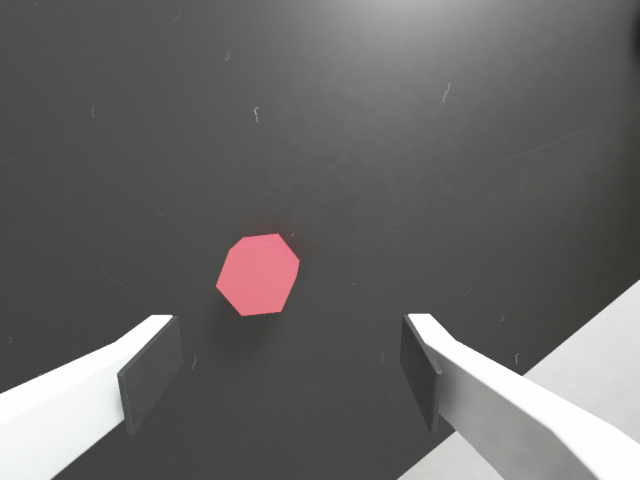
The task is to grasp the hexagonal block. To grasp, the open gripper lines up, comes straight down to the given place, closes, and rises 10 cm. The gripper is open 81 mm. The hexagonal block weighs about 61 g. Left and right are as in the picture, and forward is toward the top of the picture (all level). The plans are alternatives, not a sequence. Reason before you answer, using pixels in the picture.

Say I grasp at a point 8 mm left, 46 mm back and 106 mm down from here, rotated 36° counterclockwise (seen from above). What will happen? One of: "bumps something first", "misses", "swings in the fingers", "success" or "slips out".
Open fingertips: (251, 345) and (339, 286)
Their height above the table: 19 mm
Way in: clear.
Between the pads: nothing. They close 5 mm to the side of it.
Answer: misses

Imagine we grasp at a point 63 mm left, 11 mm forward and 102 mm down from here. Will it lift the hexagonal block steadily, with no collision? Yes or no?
Open fingertips: (152, 243) and (271, 243)
Their height above the table: 23 mm
Way in: a finger hits the hexagonal block at (268, 245).
Answer: No
